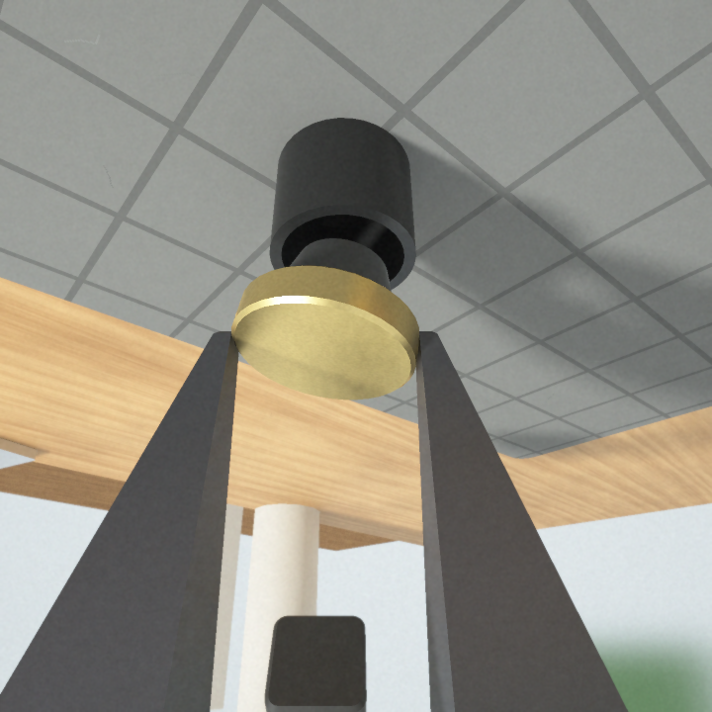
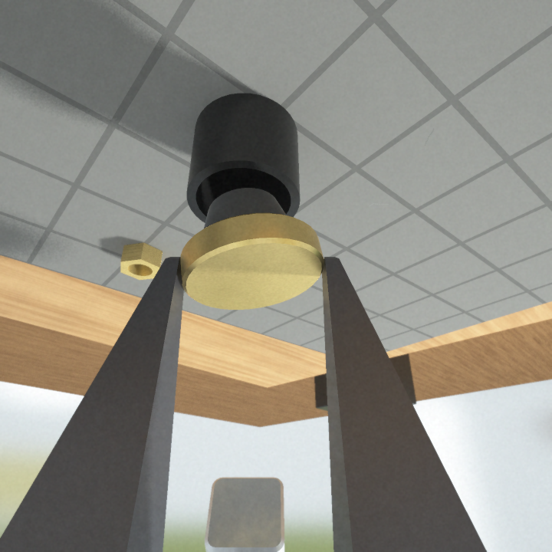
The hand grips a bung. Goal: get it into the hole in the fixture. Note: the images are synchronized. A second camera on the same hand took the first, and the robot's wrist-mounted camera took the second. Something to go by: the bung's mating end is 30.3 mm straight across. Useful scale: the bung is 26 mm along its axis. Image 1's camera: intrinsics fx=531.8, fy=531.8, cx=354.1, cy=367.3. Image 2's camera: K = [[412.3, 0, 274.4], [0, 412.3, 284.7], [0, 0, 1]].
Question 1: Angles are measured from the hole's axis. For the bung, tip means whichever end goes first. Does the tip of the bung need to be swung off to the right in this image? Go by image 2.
Yes.
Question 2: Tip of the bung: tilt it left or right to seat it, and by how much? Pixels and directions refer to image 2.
Right by 10°
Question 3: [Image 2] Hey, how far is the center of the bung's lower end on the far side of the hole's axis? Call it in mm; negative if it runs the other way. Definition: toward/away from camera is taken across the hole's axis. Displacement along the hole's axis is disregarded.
0.0
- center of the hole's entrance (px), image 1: (343, 259)
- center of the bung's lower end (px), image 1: (342, 271)
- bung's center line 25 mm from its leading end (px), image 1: (322, 355)
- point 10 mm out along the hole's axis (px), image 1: (342, 291)
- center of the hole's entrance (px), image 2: (243, 202)
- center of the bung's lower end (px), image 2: (243, 211)
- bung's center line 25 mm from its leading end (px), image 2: (254, 278)
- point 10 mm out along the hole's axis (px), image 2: (242, 226)
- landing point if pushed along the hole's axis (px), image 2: (243, 202)
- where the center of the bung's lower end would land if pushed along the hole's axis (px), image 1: (342, 259)
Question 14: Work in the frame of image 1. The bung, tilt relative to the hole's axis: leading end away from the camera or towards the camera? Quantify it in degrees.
away, 1°
